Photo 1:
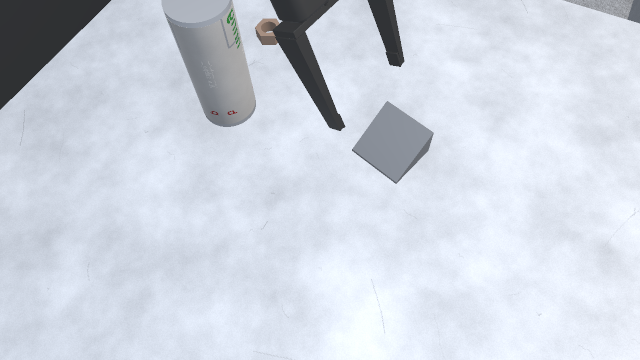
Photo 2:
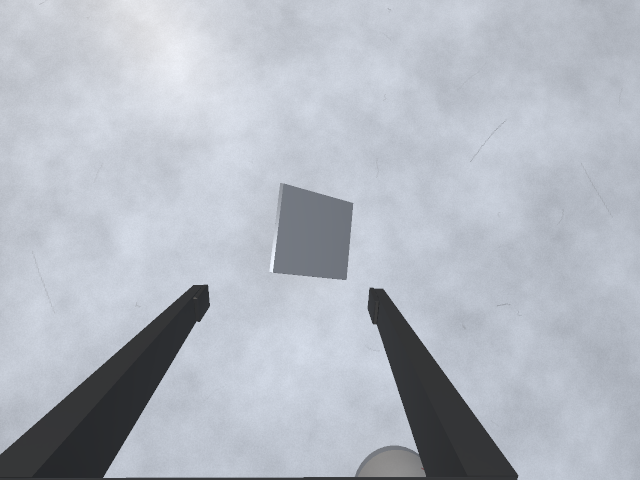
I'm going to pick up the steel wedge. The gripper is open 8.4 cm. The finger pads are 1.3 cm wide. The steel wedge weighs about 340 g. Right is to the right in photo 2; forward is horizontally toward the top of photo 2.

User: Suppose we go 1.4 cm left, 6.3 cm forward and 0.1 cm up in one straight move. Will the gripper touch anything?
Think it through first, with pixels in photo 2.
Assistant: Path of the gripper's tip: [289, 296] to [266, 180]
Height above the table: 4.2 cm to 4.3 cm
Nothing is in the way.
Answer: No
